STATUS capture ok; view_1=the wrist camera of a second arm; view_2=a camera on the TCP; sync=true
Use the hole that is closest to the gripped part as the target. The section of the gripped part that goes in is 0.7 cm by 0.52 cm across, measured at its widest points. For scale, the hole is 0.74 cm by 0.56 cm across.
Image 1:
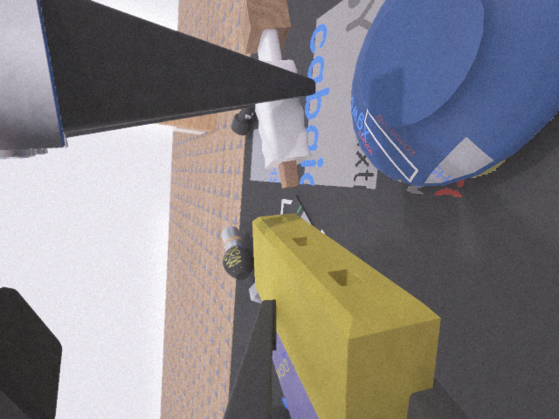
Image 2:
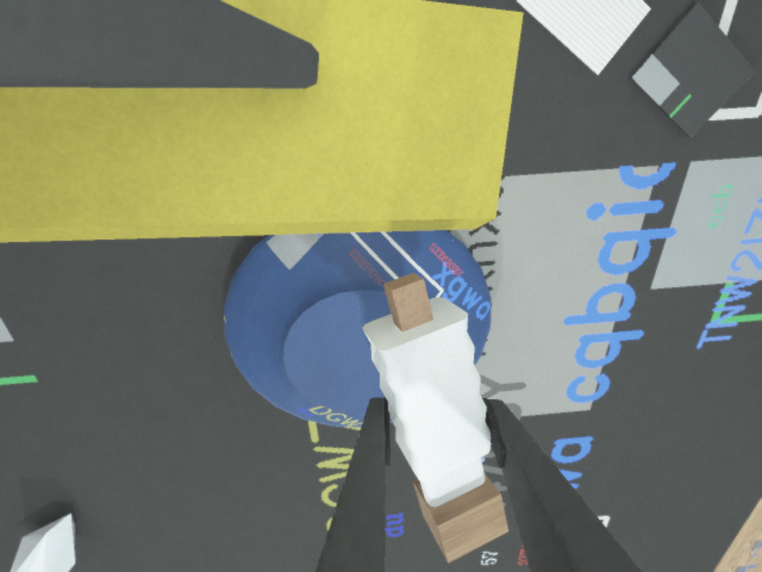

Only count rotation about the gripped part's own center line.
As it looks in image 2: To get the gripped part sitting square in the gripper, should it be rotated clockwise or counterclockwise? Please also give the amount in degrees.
19° clockwise
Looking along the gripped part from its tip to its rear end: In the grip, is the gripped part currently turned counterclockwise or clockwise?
counterclockwise
